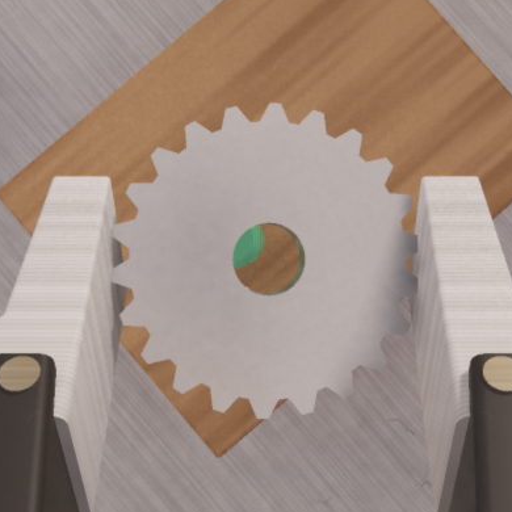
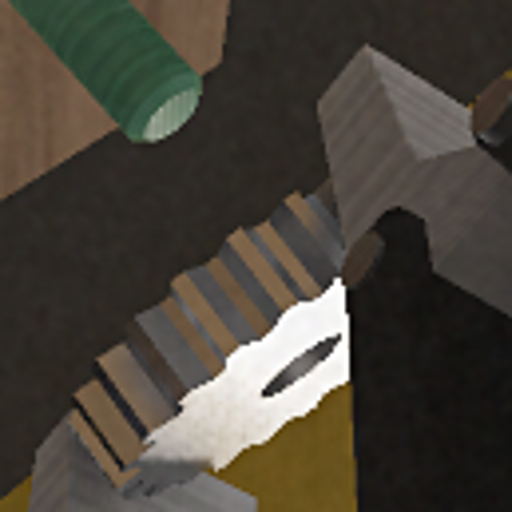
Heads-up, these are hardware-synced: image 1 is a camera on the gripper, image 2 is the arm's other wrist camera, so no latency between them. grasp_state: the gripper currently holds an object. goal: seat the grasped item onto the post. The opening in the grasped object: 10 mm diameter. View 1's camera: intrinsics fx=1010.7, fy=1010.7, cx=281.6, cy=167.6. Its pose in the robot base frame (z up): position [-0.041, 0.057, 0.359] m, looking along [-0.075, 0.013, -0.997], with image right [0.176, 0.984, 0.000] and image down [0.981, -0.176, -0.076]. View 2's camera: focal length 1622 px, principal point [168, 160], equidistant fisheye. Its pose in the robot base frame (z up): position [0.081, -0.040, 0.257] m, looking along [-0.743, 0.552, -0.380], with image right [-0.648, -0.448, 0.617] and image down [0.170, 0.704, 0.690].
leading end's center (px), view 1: [265, 258]
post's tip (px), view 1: [232, 239]
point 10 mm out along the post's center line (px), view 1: [228, 239]
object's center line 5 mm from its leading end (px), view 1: [267, 258]
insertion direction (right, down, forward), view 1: [0.00, 0.08, 1.00]
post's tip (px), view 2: [172, 115]
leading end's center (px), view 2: [250, 300]
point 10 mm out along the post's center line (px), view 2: [233, 183]
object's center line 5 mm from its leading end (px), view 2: [280, 339]
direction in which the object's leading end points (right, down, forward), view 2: [-0.57, -0.74, 0.35]
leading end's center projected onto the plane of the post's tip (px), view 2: [125, 158]
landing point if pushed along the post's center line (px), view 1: [267, 256]
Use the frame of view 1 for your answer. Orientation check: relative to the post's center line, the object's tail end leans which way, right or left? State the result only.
right
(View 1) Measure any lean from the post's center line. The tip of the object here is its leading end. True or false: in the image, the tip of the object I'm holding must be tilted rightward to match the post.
True
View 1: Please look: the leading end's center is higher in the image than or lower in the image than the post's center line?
lower
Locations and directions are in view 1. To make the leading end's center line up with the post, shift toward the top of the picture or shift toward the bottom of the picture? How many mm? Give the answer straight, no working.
3 mm up
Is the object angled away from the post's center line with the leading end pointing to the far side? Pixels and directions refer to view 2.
no
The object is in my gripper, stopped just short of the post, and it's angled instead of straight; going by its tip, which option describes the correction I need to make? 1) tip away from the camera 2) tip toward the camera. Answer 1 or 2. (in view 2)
1
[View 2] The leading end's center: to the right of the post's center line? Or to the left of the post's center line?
left
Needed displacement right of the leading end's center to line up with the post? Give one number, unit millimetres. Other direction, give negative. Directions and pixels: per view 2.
7
